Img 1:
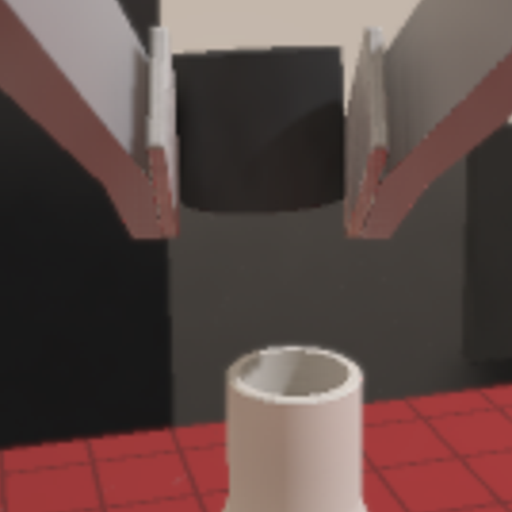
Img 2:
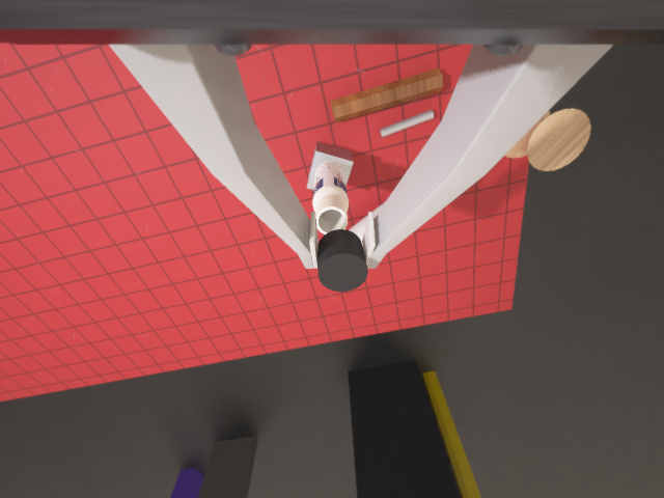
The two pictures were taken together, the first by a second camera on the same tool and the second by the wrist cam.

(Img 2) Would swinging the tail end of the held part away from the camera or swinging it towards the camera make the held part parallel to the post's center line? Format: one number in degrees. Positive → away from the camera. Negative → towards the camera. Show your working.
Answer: If it were straight, the held part would be seen about 31° from end-on
It's seen about 36° from end-on
Its tail end leans 36 - 31 = 5° away from the camera, so its leading end points towards the camera
Final answer: -5
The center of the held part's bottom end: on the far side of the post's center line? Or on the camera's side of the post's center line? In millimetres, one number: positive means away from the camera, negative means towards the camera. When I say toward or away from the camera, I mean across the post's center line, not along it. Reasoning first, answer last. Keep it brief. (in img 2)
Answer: Img 2: leading end at [339, 248], post at [331, 221]
Img 1: leading end at [263, 198], post at [293, 372]
Let g be the gap along the axis, d the offset away from img 2's camera, and s the offset to the right in img 2
s ≈ 3.8 mm
In img 2 it looks 14.0 mm out along the axis: 0.44 g + 0.9 d - 0.02 s = 14.0
In img 1 it looks 24.1 mm out along the axis: 0.92 g + 0.4 d - 0.05 s = 24.1
Solving: g = 24.9 mm, d = 3.5 mm
Final answer: 3.5
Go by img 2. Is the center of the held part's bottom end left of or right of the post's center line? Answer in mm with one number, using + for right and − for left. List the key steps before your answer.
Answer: Leading end at [339, 248], post at [331, 221]
Gap along the axis ≈ 25.0 mm
Pushed straight on, it lands at [338, 226]
Its miss has a component of 6.2 px right
Scale that way ≈ 1.66 px/mm
Offset = 6.2 / 1.66 = 3.7 mm
Final answer: 3.7
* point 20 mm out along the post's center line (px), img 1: [293, 238]
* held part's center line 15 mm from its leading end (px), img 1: [258, 92]
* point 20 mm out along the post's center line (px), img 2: [332, 238]
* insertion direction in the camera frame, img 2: [-0.02, -0.52, 0.85]
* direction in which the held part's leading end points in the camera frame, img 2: [-0.05, -0.59, 0.81]
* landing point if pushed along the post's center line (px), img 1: [265, 363]
